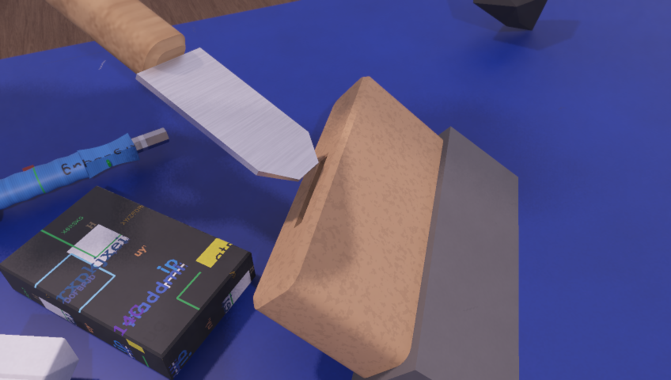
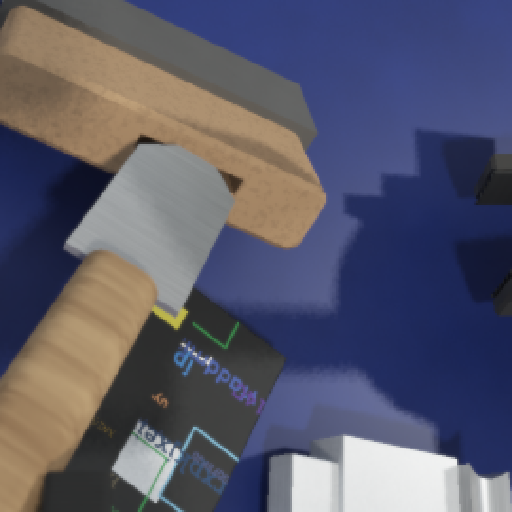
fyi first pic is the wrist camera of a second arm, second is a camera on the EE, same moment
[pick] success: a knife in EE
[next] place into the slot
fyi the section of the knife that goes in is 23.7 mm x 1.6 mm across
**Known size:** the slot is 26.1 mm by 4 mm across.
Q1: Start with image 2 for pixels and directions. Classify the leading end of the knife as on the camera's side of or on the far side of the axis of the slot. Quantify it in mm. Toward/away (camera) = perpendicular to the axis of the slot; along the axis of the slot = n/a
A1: Camera's side, 3.4 mm

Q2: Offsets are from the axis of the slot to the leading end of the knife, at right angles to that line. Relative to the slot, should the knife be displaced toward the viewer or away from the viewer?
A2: Away from the viewer

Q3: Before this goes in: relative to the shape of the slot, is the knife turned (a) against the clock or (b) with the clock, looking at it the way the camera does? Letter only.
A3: a

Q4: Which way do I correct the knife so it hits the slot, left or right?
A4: left

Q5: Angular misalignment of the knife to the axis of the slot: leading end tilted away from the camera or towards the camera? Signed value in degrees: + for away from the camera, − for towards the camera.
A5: -0.6

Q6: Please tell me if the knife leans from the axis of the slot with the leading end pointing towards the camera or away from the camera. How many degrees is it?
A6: Towards, 0.6°

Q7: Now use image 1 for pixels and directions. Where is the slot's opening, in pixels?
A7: (310, 189)

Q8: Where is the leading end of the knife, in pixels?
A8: (308, 171)

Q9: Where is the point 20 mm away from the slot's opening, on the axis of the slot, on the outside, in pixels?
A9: (247, 142)

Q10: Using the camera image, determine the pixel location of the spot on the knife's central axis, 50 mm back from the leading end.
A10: (158, 53)

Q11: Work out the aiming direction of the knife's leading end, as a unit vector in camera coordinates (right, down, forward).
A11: [0.78, 0.62, -0.10]

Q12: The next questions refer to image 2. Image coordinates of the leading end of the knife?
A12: (196, 157)

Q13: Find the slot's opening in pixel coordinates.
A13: (188, 165)

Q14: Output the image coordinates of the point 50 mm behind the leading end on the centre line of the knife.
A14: (112, 292)

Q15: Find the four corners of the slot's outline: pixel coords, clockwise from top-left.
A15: (141, 134), (243, 181), (234, 195), (133, 149)

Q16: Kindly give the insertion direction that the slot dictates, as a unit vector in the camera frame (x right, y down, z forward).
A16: [0.00, -0.36, 0.93]

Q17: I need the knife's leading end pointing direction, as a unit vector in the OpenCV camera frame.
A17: [0.38, -0.42, 0.83]

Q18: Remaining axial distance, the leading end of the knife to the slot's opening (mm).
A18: 3.8 mm

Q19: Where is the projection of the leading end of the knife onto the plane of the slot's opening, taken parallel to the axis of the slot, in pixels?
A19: (194, 150)

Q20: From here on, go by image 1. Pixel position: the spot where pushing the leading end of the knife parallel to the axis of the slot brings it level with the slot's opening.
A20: (320, 180)

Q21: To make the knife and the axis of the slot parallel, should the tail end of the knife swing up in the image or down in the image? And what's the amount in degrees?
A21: Down, 1.3°
